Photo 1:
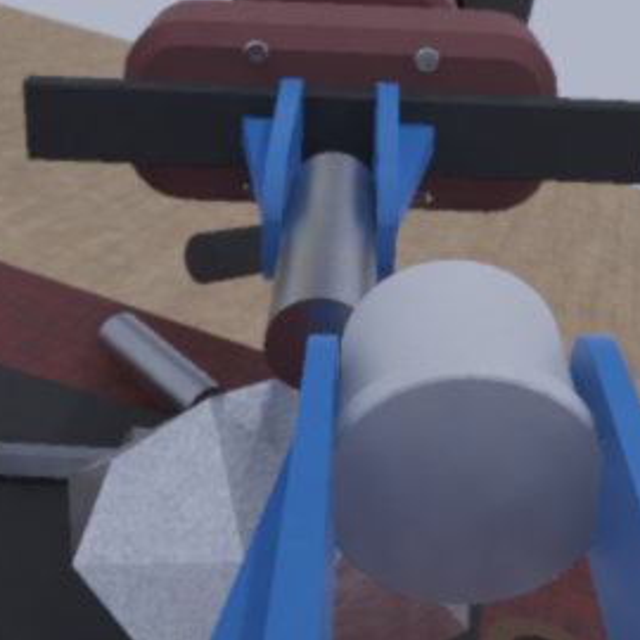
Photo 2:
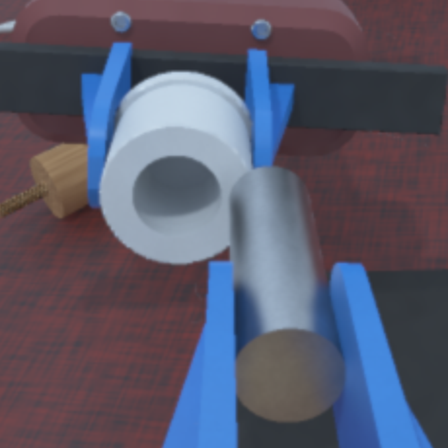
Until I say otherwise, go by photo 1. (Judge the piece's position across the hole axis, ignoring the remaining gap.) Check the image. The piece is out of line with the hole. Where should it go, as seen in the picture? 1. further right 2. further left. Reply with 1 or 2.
1

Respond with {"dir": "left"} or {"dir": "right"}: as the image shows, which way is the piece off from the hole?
{"dir": "left"}
